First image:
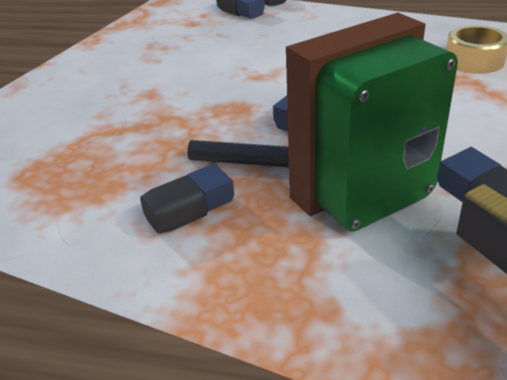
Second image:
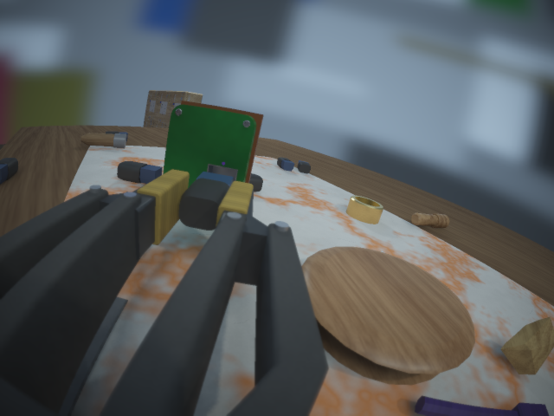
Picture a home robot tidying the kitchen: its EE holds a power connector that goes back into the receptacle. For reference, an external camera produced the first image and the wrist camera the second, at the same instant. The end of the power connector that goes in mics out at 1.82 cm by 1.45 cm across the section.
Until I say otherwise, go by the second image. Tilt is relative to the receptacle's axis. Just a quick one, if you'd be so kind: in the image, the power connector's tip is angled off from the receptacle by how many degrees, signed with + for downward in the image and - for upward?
-3.0°
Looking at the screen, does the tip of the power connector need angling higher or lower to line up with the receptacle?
Lower
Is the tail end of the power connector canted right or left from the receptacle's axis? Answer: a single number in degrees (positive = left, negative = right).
-0.2
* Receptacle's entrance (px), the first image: (420, 149)
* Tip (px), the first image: (452, 167)
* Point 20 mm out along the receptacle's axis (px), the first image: (454, 170)
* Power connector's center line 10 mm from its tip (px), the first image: (470, 179)
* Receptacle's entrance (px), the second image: (220, 178)
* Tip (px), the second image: (216, 185)
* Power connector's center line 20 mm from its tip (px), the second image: (209, 197)
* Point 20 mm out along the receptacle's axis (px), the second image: (214, 186)
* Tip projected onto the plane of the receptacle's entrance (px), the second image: (222, 178)
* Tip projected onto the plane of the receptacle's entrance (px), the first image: (421, 148)
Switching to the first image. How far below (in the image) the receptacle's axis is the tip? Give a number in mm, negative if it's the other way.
-0.7
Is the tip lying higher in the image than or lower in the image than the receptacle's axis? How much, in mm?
0.7 mm higher
